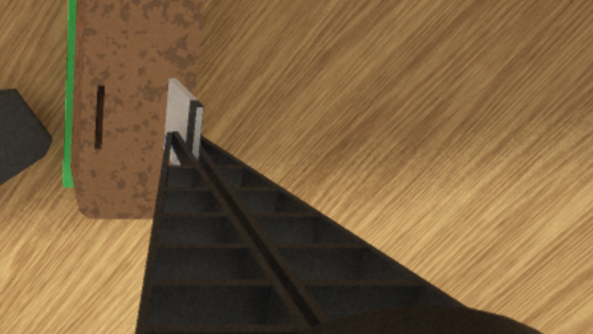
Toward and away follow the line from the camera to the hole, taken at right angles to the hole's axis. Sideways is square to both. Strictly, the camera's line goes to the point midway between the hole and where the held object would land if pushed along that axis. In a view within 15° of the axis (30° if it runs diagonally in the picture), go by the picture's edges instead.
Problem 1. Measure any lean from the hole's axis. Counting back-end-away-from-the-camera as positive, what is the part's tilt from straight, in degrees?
-2 degrees

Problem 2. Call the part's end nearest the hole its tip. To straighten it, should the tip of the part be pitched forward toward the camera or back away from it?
The tip should be pitched forward toward the camera.

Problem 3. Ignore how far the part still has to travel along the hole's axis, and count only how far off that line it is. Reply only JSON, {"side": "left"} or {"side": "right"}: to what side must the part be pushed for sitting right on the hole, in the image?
{"side": "left"}

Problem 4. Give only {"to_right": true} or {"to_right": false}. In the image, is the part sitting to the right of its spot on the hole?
{"to_right": true}

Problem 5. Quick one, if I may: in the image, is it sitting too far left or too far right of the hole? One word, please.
right
